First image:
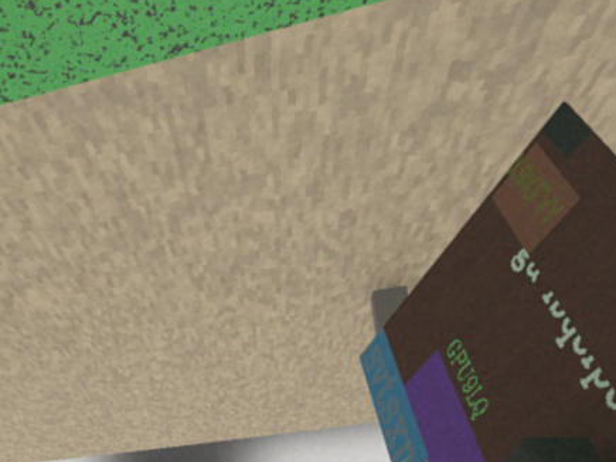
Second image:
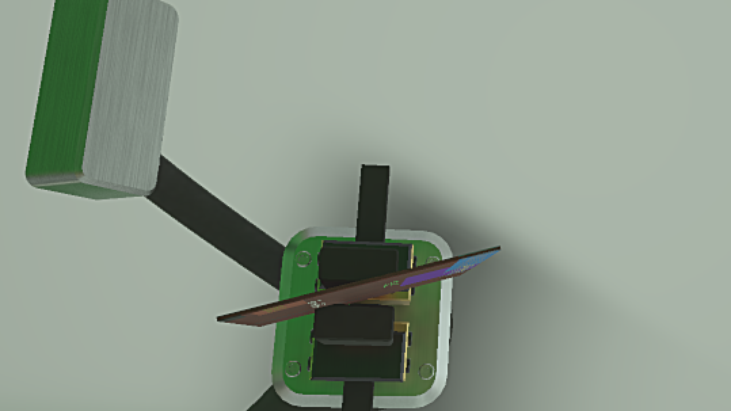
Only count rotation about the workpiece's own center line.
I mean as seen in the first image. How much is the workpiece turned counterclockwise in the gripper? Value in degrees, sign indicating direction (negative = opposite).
-17
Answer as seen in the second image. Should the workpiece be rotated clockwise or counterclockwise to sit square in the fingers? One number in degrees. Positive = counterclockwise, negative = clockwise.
-17
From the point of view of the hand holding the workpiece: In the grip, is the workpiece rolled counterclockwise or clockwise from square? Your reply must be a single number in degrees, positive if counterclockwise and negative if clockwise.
-17
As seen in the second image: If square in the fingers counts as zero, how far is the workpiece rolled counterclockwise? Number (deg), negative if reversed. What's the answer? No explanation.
17
